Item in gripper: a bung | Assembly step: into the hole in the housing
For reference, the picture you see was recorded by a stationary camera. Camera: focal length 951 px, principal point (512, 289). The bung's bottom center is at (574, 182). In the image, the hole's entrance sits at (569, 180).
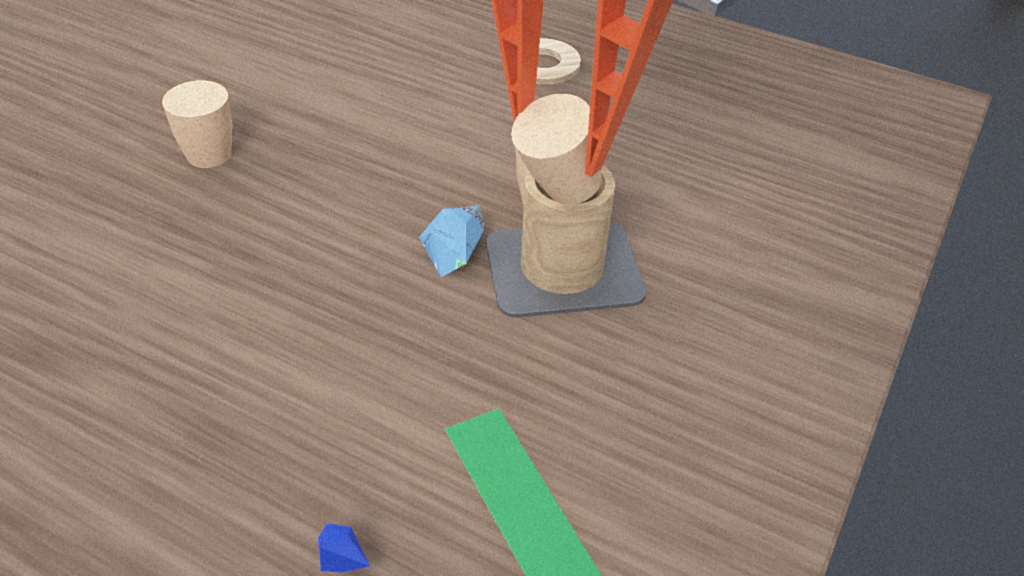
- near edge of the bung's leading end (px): (574, 204)
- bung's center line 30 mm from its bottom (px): (557, 139)
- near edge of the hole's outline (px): (567, 203)
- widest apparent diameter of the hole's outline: 71 px
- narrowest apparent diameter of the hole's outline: 44 px
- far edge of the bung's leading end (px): (574, 160)
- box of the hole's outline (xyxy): [534, 159, 605, 203]
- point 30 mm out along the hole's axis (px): (574, 129)
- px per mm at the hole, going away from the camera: 1.3
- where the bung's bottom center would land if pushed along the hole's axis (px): (571, 207)

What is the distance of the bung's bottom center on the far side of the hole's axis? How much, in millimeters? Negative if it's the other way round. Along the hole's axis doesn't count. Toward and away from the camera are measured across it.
-19

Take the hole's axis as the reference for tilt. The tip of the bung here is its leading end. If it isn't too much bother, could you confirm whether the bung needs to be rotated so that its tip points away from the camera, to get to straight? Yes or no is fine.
No

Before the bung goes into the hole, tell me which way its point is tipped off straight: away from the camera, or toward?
Away

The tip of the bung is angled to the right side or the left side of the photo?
It is angled to the right side.

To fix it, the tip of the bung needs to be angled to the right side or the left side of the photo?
It needs to be angled to the left side.
